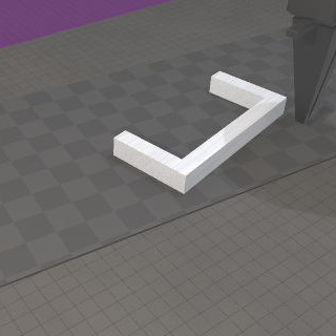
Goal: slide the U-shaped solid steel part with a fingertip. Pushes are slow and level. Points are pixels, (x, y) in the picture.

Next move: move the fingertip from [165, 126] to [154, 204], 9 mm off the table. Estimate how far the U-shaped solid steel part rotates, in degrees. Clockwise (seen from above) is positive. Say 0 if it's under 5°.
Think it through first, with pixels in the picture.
In the picture, it goes mostly down.
The center of mass is at [217, 130].
The push's line passes left of the center of mass.
Pushing down, left of the center of mass, turns it counterclockwise.
Answer: -18
